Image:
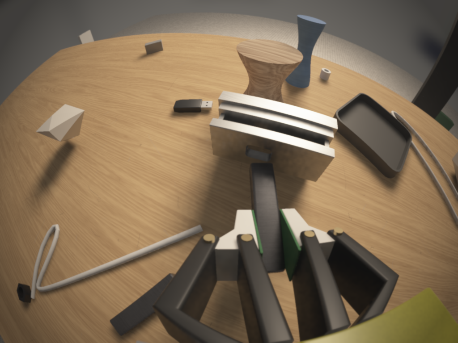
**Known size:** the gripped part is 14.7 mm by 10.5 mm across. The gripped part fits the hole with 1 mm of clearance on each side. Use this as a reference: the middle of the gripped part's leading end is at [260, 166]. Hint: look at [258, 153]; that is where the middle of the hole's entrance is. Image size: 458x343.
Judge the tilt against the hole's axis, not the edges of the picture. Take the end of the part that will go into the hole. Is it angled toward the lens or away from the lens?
Away from the lens

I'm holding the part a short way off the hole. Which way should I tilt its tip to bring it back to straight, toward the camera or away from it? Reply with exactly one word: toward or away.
toward

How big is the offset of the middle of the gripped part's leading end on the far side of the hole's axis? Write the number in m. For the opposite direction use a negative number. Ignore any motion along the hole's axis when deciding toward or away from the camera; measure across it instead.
0.0066

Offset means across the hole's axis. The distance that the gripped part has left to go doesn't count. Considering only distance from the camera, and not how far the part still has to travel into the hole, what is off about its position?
It is too far from the camera

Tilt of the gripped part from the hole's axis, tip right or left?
left

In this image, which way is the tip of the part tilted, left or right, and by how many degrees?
Left, 17.5 degrees

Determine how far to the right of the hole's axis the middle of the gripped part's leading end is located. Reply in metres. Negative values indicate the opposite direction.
0.0037

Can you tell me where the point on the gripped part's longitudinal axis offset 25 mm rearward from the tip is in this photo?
[264, 202]

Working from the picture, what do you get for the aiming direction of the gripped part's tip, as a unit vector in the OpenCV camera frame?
[0.00, -0.83, 0.56]

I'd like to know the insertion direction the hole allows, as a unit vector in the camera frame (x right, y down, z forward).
[0.30, -0.82, 0.49]

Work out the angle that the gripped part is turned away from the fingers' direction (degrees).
37.8

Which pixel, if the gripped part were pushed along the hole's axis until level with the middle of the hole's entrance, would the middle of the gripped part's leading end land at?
[262, 160]
